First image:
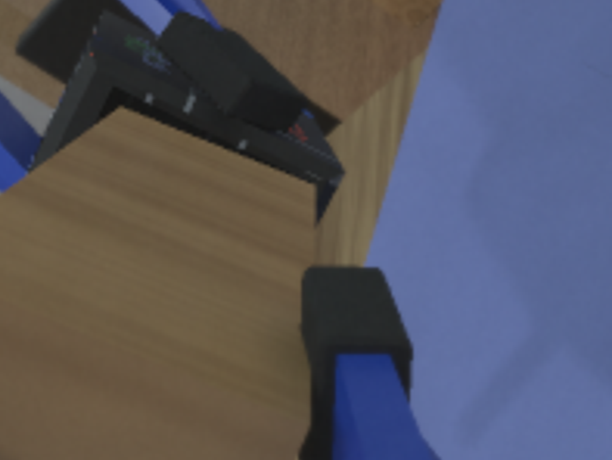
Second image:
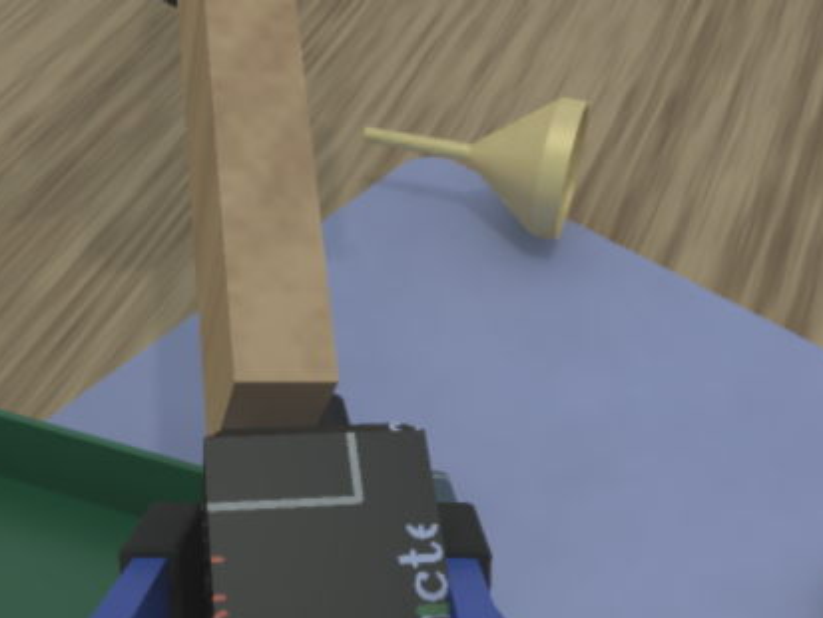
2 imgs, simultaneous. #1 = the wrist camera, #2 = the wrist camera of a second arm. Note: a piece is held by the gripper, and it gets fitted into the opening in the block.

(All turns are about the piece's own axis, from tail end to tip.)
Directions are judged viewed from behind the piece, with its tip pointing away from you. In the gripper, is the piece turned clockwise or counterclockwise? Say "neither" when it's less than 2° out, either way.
clockwise
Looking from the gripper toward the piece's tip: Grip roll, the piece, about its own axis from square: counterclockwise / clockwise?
clockwise
